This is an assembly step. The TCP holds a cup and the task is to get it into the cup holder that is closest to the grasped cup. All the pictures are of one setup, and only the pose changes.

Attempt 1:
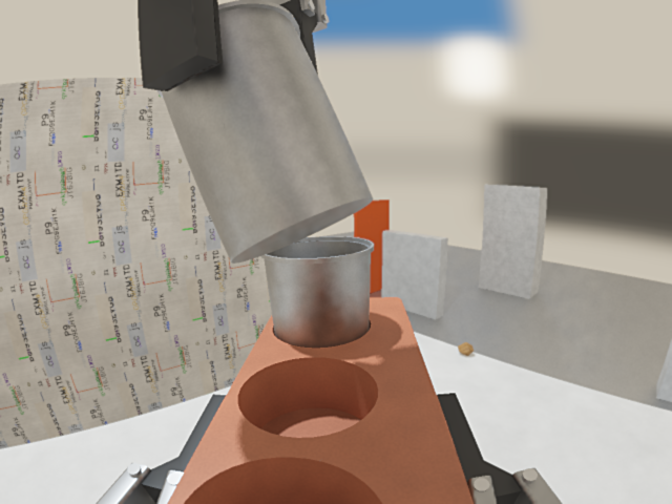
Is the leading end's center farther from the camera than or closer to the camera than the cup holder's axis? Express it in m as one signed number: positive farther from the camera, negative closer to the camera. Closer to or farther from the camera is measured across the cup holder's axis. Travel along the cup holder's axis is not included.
-0.0014
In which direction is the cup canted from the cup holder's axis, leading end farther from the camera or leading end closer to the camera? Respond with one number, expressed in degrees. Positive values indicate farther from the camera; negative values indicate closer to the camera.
-15.1
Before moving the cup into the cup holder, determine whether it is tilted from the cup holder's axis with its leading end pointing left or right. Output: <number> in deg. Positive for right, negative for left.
+20.3
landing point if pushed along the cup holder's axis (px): (314, 392)

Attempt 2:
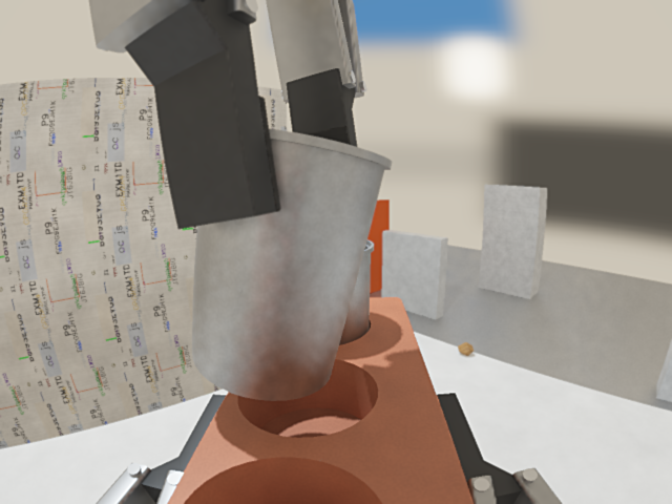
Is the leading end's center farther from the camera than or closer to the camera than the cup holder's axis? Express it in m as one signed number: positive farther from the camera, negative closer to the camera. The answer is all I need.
-0.0016
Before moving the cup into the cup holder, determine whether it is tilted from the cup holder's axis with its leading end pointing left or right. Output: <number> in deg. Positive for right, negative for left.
-13.7
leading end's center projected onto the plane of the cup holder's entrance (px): (268, 397)

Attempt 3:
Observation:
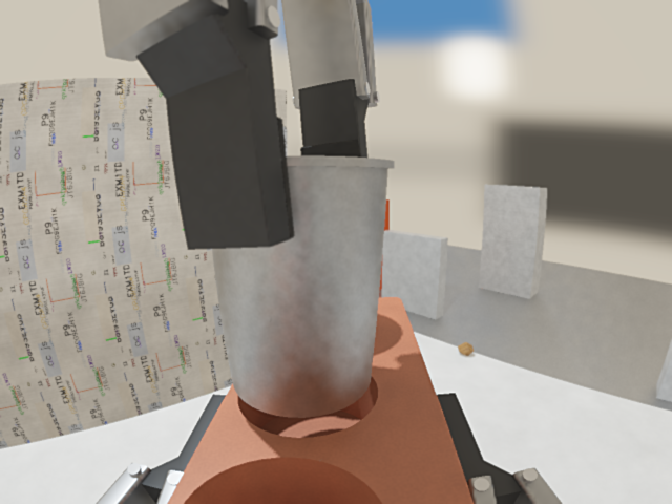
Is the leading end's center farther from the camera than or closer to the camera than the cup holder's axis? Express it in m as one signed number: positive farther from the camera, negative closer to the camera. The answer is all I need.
-0.0035
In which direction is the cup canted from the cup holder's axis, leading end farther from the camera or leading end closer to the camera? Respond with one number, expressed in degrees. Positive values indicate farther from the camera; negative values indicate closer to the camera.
+1.7
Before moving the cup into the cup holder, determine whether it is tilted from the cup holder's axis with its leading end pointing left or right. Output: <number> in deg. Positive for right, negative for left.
-2.8
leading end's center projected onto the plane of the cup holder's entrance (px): (303, 397)

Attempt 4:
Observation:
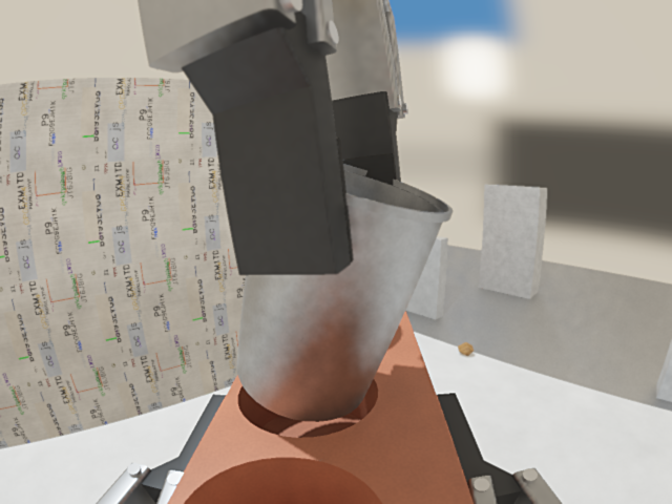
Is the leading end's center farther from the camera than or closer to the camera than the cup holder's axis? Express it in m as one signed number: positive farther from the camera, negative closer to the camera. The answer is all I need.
+0.0013
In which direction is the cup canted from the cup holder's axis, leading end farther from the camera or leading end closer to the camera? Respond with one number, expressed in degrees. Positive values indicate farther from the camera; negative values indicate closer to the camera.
+11.3
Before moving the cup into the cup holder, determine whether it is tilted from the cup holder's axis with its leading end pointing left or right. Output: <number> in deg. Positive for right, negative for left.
-15.8
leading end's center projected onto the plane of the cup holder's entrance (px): (304, 389)

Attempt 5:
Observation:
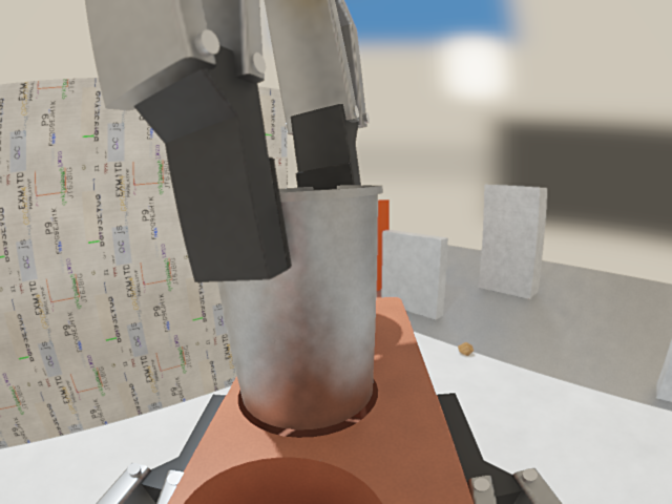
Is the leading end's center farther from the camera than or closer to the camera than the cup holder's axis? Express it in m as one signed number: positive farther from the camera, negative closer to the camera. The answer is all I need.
0.0000
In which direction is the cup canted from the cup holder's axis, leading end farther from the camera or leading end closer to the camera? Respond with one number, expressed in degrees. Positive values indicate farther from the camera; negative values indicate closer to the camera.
0.0
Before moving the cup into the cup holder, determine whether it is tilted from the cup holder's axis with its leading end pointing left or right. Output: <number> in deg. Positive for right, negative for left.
0.0
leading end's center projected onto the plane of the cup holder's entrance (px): (307, 391)

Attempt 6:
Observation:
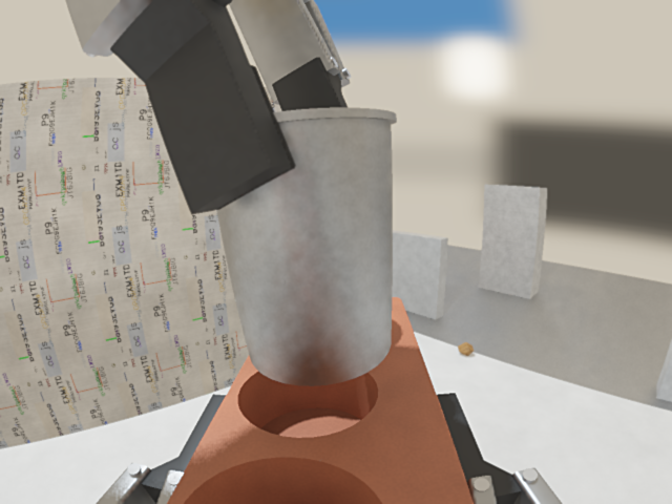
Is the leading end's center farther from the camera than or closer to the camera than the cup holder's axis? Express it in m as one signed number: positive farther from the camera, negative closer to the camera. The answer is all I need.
-0.0022
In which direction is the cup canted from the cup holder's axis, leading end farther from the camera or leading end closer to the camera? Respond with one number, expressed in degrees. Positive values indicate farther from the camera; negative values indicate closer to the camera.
+4.0
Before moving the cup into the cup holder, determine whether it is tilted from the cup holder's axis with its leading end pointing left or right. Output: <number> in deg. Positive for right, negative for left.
+2.3
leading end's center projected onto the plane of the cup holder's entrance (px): (323, 393)

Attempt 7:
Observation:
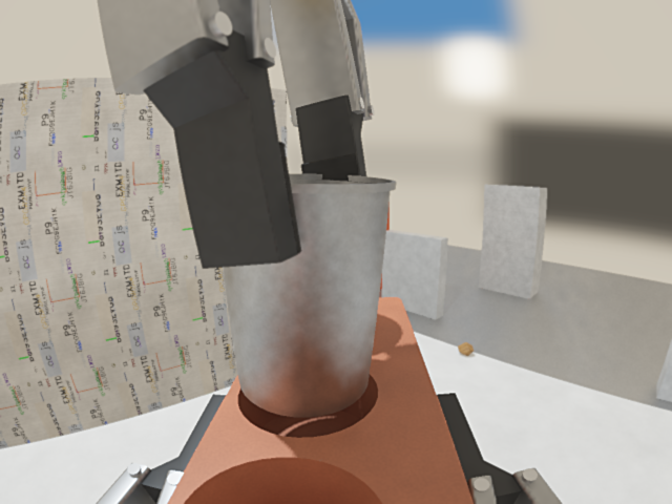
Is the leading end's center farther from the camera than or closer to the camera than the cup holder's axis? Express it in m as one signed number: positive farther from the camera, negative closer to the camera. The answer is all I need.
+0.0032
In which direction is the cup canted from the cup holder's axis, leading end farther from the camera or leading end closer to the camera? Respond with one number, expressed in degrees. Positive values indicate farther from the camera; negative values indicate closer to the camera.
+3.8
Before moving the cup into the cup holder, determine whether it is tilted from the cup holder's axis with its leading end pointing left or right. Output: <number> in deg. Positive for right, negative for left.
-3.8
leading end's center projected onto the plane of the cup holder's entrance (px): (304, 386)

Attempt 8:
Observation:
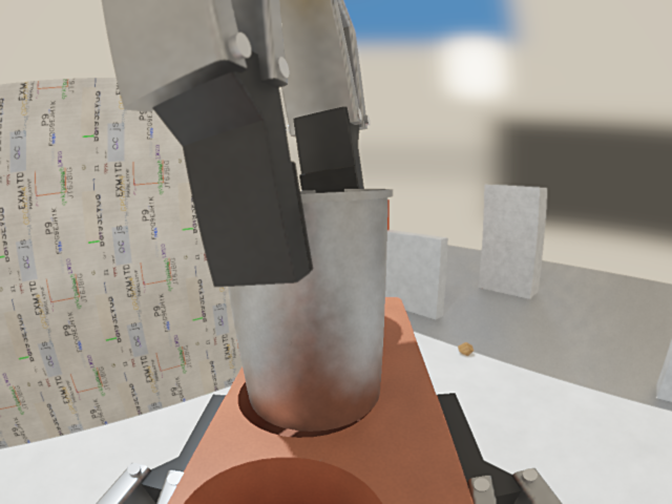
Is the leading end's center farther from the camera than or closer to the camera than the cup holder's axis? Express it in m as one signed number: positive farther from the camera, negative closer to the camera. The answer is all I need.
-0.0003
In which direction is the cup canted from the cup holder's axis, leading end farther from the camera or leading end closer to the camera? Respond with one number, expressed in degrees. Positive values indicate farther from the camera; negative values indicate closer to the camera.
-0.8
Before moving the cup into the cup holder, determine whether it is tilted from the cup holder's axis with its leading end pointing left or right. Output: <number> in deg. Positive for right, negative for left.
-0.5
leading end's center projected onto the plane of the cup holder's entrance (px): (314, 390)
